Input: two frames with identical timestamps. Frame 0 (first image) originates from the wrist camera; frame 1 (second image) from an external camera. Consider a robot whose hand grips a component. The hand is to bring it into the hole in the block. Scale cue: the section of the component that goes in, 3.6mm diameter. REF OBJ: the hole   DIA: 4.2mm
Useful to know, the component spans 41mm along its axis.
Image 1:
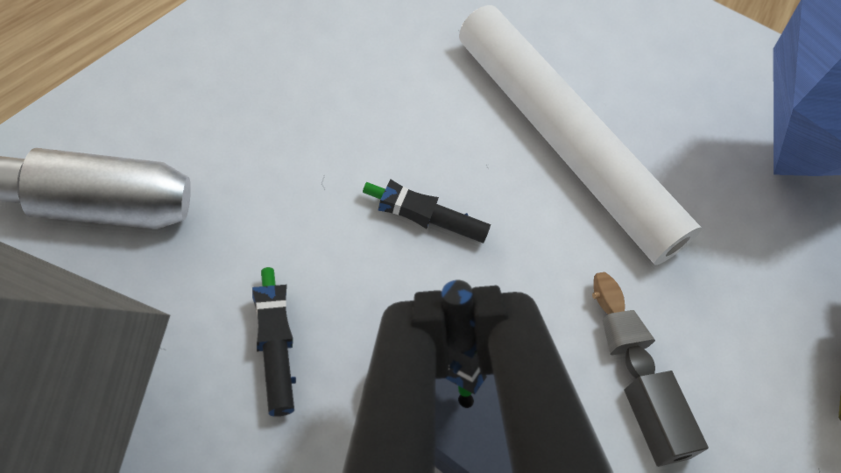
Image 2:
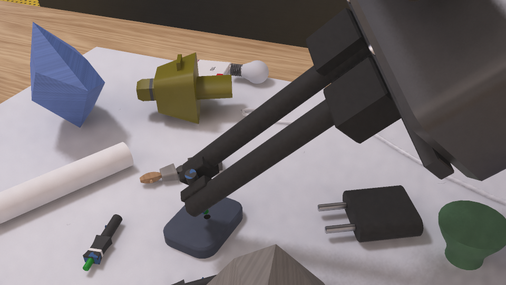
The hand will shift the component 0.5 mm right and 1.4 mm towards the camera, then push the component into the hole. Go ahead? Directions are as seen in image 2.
No. That move goes the wrong way. Tilt the component's back end 8° right and 16° away from the camera, pivoting on its bottom. Move the component 0.5 mm right and 1.4 mm away from the camera. Then push it straight in.
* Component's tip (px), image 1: (465, 390)
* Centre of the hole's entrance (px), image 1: (466, 400)
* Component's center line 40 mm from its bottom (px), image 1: (457, 294)
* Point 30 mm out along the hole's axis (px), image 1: (499, 351)
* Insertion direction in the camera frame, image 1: [-0.19, 0.56, 0.81]
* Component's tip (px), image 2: (205, 211)
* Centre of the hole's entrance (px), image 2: (207, 216)
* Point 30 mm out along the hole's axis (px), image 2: (202, 178)
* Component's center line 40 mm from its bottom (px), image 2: (190, 174)
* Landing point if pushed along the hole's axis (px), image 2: (206, 218)
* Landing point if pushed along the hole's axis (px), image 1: (460, 398)
